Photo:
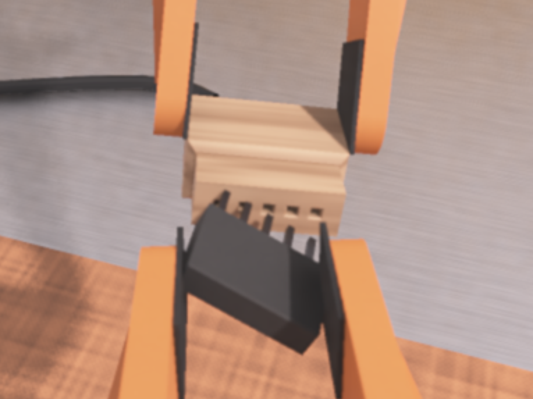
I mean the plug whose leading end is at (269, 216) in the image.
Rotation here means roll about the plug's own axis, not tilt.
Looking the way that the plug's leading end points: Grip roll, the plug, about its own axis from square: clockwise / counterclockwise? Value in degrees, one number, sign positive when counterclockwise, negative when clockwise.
-29.3
